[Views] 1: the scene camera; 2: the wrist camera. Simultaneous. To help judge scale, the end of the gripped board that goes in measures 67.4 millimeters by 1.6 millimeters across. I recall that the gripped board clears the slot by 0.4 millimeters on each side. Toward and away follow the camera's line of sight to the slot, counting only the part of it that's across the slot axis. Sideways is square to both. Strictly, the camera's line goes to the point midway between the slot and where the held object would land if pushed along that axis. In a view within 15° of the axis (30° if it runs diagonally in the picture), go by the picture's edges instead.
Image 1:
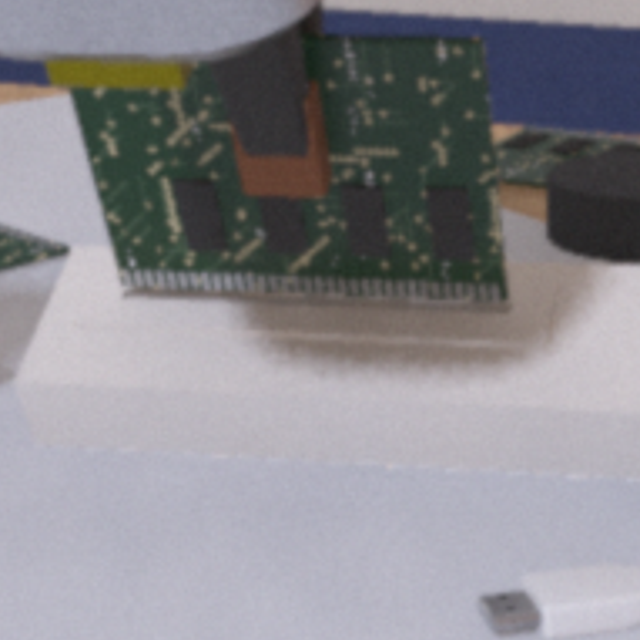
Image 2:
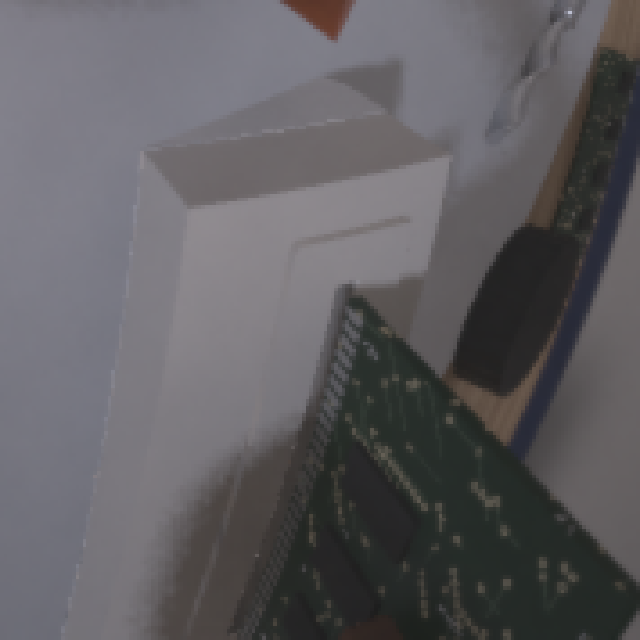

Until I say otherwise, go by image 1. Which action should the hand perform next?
It's lined up and straight, so slide it straight in.
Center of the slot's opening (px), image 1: (314, 300)
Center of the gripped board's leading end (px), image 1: (312, 291)
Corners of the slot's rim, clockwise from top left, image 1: (128, 287), (508, 303), (506, 312), (125, 296)
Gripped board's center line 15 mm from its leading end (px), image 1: (300, 224)
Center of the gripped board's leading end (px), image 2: (294, 500)
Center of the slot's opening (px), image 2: (288, 491)
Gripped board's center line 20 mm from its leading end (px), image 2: (357, 603)
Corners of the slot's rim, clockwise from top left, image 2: (337, 292), (353, 287), (242, 629), (227, 633)
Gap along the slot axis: 2 mm
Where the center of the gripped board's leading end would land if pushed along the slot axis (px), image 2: (288, 491)
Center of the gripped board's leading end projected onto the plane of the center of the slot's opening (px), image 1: (314, 300)
